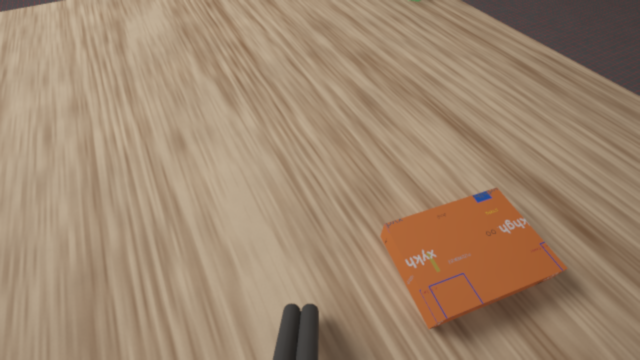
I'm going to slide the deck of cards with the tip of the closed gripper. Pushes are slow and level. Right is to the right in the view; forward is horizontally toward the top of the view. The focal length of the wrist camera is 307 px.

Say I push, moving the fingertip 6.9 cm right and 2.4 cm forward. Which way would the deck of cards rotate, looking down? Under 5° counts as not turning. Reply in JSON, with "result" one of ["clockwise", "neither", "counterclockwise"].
{"result": "neither"}

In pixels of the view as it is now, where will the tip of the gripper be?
(416, 271)
